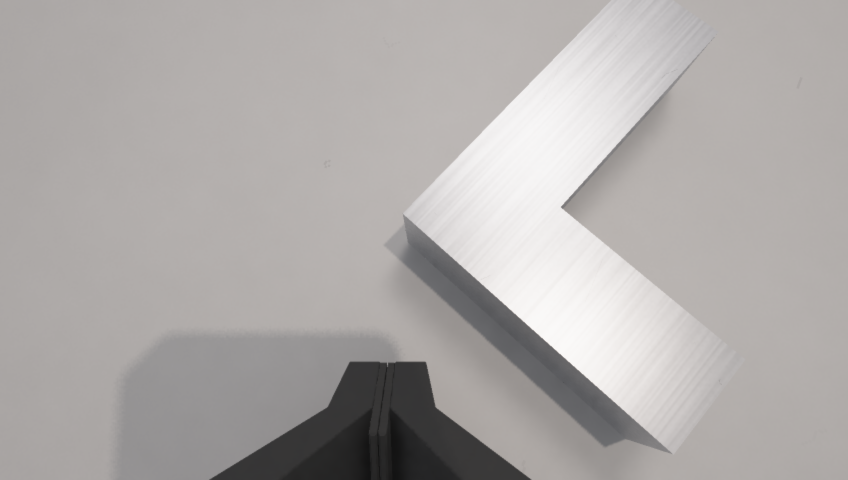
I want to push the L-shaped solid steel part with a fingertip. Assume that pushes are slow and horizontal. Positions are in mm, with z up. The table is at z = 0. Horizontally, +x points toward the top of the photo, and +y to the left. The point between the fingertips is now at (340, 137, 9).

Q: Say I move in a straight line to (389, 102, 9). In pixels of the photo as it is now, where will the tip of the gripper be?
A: (531, 199)

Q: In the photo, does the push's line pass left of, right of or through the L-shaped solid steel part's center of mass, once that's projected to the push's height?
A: Left of it

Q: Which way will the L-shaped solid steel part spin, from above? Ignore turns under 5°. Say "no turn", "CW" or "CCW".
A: CW

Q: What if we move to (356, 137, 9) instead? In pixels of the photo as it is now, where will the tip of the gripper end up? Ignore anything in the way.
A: (390, 331)

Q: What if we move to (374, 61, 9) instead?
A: (698, 254)

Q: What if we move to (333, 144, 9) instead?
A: (358, 428)

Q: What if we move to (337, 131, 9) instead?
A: (416, 411)
